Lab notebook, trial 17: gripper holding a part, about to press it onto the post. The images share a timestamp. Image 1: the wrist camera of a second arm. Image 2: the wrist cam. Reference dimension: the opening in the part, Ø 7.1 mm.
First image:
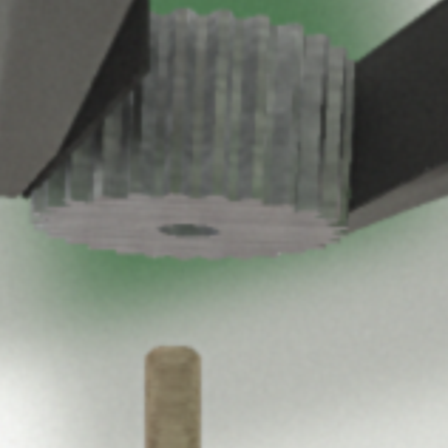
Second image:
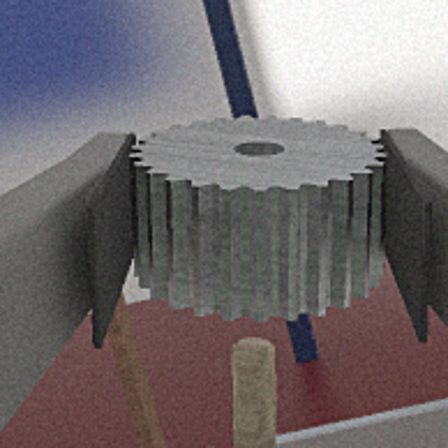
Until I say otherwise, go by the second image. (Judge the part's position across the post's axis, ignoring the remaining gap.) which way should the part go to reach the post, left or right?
left
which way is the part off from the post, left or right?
right
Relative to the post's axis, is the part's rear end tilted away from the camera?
No
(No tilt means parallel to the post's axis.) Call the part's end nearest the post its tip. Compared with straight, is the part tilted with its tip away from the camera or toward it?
It's tilted with its tip away from the camera.
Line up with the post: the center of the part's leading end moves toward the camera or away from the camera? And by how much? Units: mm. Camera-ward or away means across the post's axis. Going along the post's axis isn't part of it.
Away, 2 mm
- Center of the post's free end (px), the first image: (172, 349)
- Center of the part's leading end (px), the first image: (188, 230)
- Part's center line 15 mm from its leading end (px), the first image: (194, 95)
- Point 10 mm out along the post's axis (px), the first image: (172, 262)
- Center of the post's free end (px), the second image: (253, 343)
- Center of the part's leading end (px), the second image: (259, 266)
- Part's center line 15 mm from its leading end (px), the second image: (259, 168)
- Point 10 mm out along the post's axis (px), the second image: (252, 281)
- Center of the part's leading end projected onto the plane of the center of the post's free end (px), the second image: (260, 350)
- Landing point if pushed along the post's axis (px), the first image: (188, 346)
